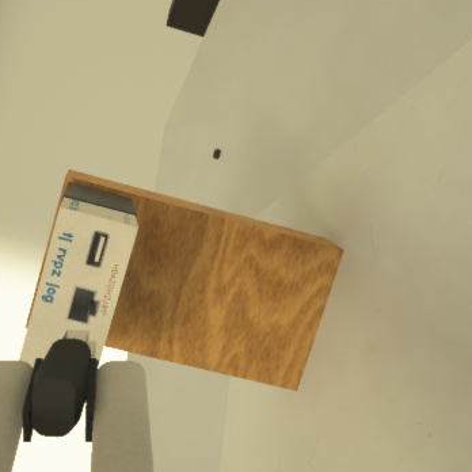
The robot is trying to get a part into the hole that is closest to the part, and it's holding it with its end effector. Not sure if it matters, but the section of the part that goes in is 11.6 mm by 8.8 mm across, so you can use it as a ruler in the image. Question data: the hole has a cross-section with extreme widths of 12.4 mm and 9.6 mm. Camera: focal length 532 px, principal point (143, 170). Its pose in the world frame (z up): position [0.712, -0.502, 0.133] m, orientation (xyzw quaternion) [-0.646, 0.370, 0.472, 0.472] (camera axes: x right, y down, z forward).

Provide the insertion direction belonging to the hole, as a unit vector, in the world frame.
[-0.15, 0.99, 0.00]
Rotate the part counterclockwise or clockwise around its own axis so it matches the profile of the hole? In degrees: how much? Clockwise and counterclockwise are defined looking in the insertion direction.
clockwise, 14 degrees
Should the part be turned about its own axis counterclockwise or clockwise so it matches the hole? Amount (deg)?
clockwise, 14 degrees
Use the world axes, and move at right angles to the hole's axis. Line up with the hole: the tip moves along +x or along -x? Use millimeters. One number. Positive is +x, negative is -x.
-0.3
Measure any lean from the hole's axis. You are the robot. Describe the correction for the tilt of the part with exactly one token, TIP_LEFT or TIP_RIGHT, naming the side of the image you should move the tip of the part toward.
TIP_LEFT
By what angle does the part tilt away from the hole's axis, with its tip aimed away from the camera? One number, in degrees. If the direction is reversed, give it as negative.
8
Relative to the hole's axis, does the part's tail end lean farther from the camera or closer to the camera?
closer
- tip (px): (77, 348)
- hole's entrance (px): (81, 305)
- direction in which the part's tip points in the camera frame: [0.01, 0.00, 1.00]
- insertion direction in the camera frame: [-0.08, -0.14, 0.99]
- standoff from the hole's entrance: 35.3 mm
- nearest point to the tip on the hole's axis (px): (77, 349)
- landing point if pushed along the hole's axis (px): (81, 304)
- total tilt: 10 degrees
